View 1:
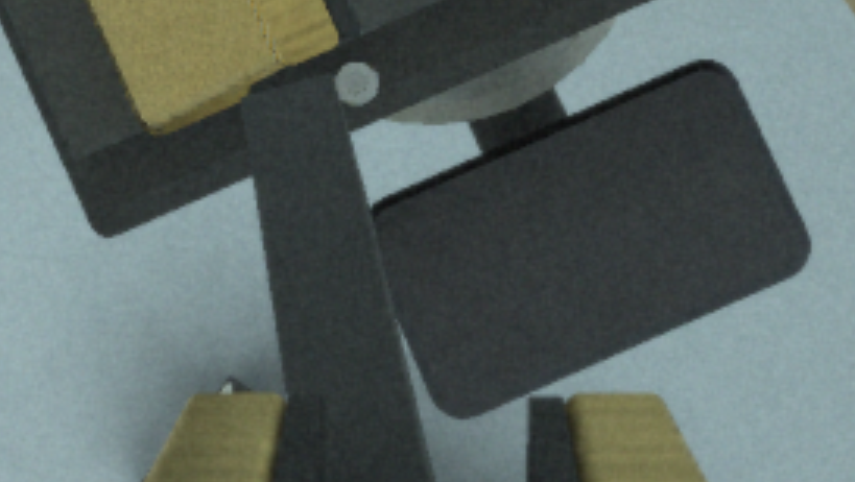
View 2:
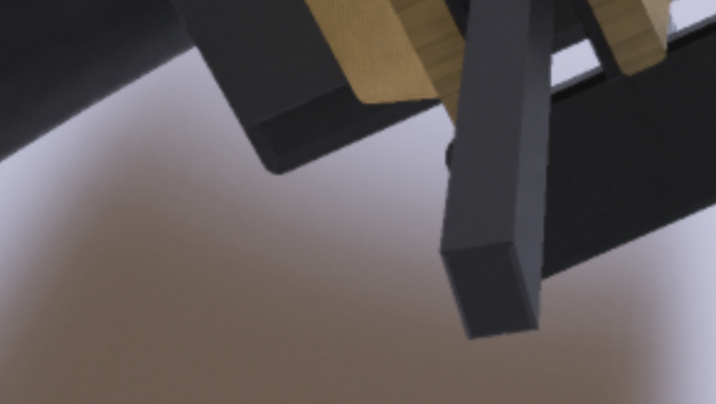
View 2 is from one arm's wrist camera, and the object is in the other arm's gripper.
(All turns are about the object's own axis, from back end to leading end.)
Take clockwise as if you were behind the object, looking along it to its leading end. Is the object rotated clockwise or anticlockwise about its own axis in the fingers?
Anticlockwise
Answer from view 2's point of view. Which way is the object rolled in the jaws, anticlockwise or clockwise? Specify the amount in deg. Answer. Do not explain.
Clockwise, 13°
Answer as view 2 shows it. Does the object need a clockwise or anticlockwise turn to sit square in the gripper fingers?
Anticlockwise
